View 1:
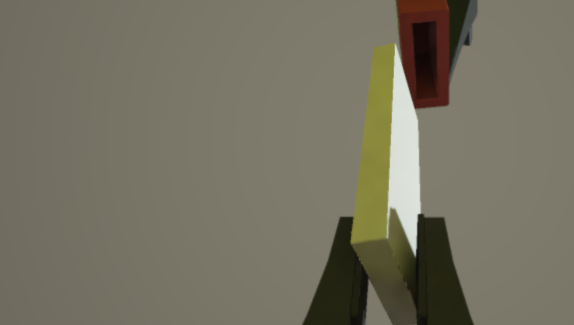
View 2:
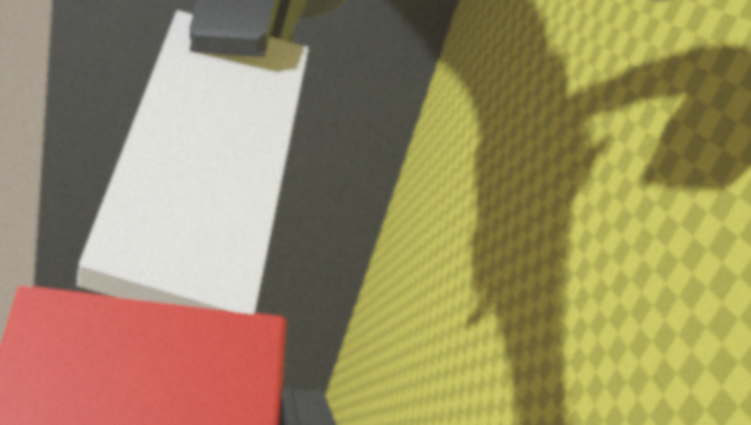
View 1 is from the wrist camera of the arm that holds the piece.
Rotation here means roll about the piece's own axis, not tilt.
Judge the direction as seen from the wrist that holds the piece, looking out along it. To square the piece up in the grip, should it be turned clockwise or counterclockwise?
clockwise
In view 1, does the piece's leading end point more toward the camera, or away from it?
away
